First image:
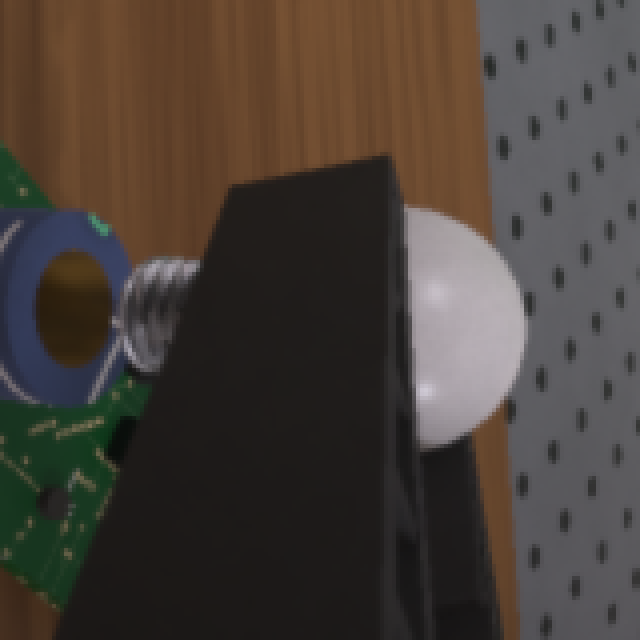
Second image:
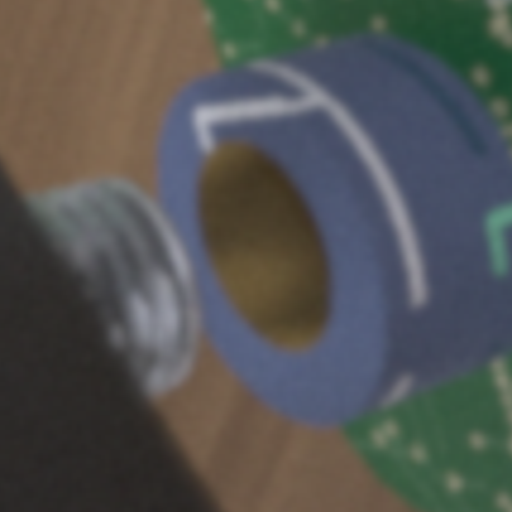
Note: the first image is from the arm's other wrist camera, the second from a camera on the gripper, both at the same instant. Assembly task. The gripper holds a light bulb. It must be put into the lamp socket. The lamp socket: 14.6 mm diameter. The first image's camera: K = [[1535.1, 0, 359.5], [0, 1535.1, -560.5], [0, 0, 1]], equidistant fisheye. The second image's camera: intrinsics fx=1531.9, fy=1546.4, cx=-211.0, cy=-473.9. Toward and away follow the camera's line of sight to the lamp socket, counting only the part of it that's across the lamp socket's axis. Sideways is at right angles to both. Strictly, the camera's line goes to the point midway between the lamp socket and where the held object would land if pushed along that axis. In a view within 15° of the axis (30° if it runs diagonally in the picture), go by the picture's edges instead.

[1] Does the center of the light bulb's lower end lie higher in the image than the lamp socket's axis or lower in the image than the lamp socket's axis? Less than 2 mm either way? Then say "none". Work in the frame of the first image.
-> none
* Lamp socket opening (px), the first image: [75, 308]
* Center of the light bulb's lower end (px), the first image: [150, 314]
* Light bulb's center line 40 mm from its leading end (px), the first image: [481, 332]
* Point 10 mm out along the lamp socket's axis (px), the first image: [144, 312]
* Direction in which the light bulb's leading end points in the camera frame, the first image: [-0.88, 0.22, 0.41]
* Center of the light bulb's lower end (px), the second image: [142, 278]
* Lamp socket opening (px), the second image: [260, 243]
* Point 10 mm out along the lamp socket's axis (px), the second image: [151, 278]
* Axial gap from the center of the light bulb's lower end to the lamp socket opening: 11 mm
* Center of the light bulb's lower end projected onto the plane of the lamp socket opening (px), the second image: [260, 240]
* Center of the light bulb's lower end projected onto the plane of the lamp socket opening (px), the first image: [75, 310]
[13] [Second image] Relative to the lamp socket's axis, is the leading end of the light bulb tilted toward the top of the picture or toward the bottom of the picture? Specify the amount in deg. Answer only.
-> Down, 2 degrees
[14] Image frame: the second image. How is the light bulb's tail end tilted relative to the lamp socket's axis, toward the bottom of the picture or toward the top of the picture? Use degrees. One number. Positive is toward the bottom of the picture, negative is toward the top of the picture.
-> -2
